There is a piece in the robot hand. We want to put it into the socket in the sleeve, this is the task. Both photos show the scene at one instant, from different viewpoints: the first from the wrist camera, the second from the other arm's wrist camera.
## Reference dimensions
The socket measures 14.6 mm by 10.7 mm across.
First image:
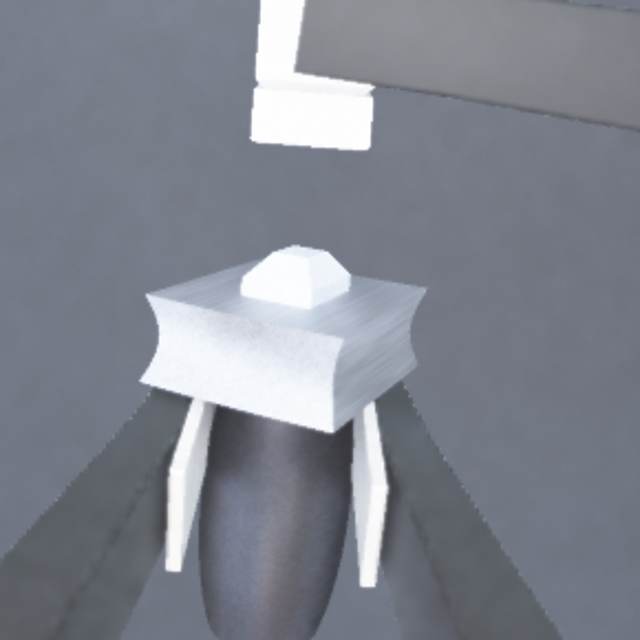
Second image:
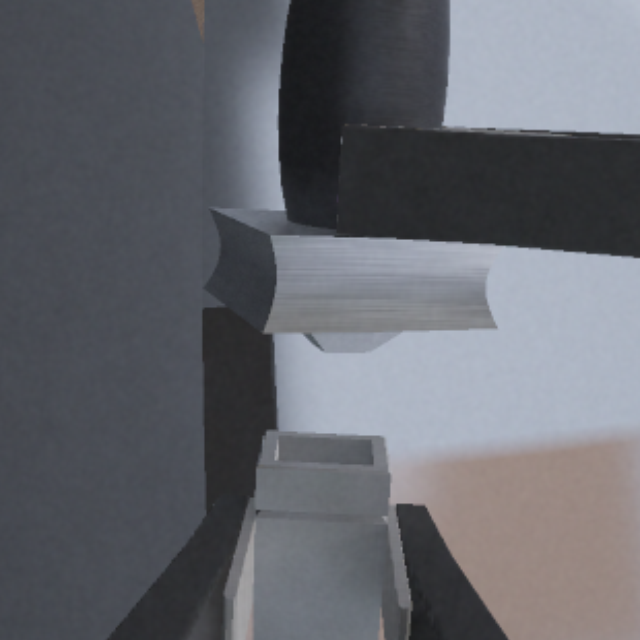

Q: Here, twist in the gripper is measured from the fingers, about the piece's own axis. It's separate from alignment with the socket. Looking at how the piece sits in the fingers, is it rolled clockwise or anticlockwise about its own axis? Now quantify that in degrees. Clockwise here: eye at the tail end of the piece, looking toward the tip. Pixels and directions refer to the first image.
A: 24° anticlockwise
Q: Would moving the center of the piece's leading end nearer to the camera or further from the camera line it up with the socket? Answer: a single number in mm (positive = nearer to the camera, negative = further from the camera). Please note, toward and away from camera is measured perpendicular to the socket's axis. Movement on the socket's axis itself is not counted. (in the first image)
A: -1.7
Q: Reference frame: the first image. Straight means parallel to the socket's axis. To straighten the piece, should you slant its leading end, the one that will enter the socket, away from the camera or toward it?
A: toward
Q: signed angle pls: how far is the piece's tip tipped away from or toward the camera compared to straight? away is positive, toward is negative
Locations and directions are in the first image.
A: +2°
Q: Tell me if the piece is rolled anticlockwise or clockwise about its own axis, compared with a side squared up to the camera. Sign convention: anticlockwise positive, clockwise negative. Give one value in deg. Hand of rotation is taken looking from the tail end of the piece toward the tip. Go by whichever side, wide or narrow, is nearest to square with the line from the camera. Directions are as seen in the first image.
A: 23
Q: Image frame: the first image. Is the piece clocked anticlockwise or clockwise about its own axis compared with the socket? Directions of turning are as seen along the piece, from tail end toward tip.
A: Anticlockwise
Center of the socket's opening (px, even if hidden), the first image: (310, 138)
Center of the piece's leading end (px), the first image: (300, 251)
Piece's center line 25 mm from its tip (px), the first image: (284, 416)
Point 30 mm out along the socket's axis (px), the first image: (293, 340)
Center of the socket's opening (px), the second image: (324, 450)
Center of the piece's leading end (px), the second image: (341, 348)
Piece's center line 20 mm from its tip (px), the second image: (352, 213)
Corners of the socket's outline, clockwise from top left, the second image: (278, 435), (371, 440), (374, 465), (274, 460)
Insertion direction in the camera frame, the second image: [-0.05, 0.99, 0.11]
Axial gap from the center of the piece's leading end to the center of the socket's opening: 16.1 mm
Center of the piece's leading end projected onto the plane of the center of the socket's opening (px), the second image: (335, 450)
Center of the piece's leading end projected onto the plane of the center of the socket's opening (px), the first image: (309, 139)
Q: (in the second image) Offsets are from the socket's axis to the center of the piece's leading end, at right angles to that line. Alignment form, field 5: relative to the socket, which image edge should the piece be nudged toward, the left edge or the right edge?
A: Left edge
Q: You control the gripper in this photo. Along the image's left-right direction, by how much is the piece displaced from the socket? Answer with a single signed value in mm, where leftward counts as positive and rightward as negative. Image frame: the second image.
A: -1.7 mm
